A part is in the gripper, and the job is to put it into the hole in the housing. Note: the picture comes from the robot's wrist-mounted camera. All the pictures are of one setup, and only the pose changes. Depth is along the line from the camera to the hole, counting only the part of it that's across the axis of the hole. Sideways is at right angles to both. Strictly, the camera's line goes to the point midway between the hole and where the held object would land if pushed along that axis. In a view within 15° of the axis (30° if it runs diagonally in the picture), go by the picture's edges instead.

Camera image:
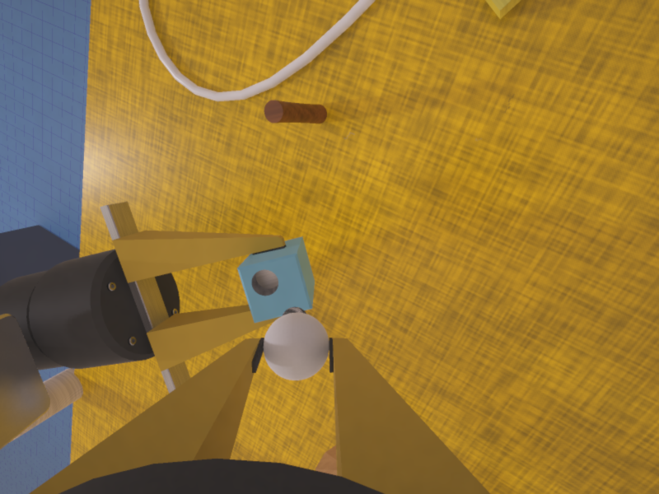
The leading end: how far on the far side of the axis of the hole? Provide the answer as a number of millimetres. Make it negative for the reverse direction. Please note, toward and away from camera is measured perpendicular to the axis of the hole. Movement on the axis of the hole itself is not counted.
5.2
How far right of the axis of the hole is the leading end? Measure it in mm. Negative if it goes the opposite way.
18.5
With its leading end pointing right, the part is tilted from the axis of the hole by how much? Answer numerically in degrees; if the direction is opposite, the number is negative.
-5.8
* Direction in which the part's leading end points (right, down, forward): [-0.12, -0.20, 0.97]

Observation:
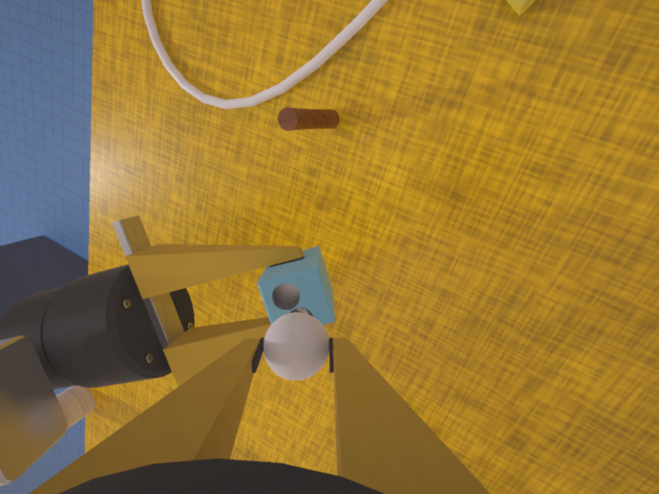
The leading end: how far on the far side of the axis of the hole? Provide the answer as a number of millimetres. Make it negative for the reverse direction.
4.9
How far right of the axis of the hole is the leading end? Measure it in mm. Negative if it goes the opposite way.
9.0
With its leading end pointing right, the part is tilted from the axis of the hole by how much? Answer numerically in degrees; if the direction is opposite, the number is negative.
0.1
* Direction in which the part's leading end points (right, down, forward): [-0.01, -0.18, 0.98]
